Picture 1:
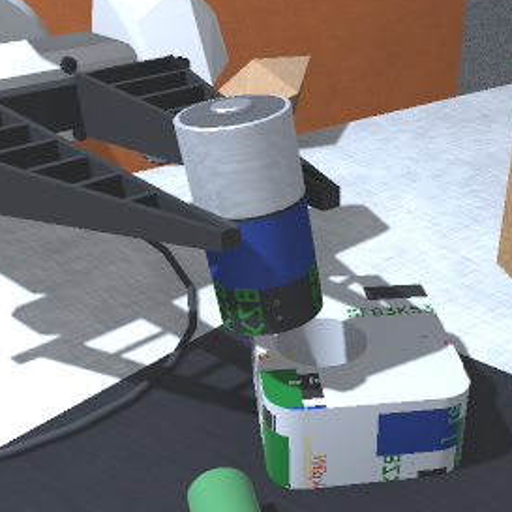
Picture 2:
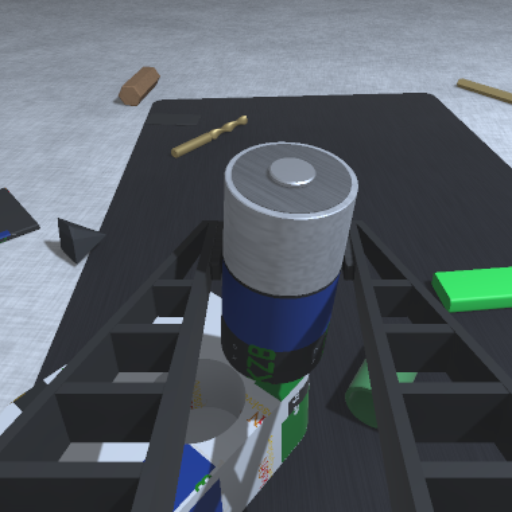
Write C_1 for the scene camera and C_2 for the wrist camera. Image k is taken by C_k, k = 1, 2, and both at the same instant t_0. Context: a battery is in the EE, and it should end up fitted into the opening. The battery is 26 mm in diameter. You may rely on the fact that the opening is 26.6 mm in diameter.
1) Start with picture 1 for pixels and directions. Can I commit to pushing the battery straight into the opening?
Not yet. Swing the battery's top 8 deg right, pivoting on its tip. Shift the battery 13 mm right and 16 mm farther from the camera. Then guide it straight in.
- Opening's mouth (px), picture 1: (321, 341)
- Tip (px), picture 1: (272, 310)
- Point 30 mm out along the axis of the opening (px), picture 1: (321, 243)
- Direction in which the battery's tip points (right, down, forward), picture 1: [0.10, 0.81, 0.58]
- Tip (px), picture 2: (272, 338)
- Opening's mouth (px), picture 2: (195, 397)
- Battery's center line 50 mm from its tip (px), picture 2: (291, 175)
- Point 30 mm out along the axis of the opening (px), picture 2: (185, 312)
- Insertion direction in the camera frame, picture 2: [0.00, 0.88, 0.48]
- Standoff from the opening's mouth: 19 mm
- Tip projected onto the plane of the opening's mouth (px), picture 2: (273, 390)
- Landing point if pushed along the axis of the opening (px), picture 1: (275, 372)
